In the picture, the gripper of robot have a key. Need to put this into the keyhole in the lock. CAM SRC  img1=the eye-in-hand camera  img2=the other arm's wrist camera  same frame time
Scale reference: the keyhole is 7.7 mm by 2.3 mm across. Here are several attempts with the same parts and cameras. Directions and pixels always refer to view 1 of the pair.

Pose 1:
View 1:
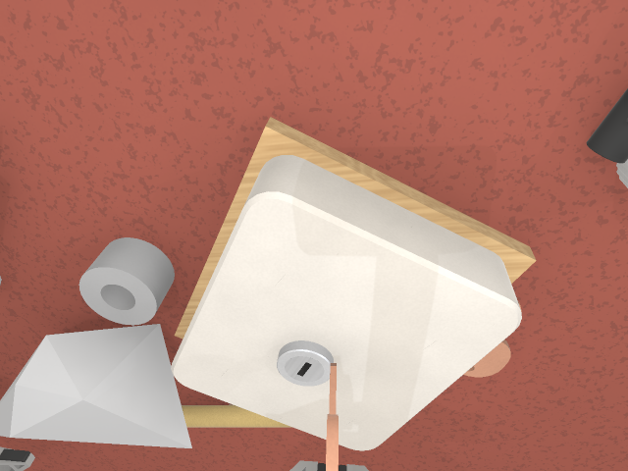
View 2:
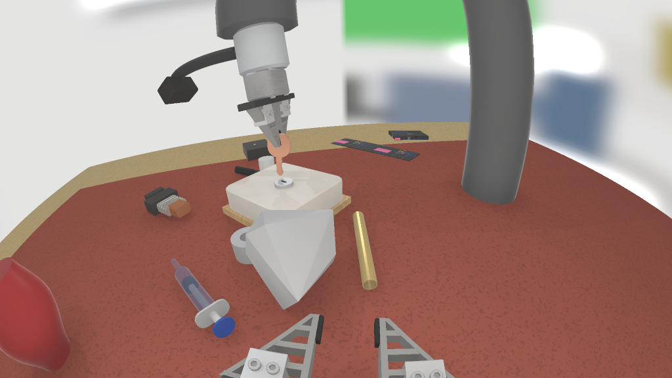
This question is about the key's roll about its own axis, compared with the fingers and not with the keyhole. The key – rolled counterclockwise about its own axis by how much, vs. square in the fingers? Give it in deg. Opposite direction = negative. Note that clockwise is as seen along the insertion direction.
0.2
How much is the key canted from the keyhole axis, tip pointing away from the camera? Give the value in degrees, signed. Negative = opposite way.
-1.8
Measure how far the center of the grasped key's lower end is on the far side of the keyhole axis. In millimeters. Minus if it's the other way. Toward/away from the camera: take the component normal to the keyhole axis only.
-8
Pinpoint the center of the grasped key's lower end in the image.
[333, 365]

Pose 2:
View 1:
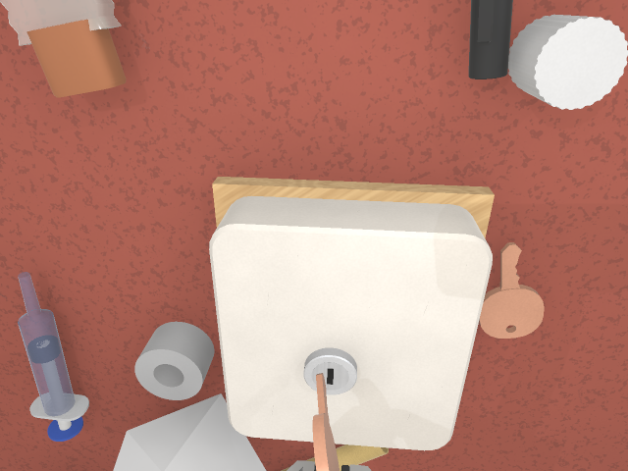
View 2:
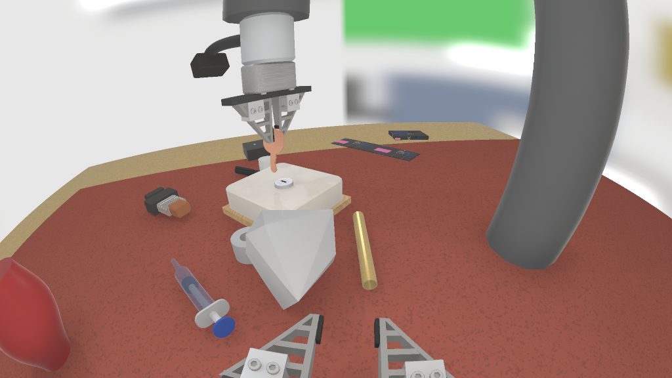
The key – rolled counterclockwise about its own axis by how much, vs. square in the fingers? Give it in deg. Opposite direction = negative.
12.9
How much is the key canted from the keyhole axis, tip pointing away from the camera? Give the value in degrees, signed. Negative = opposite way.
0.0
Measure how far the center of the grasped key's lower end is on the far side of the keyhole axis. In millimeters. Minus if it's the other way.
-9
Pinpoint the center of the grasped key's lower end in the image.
[320, 375]
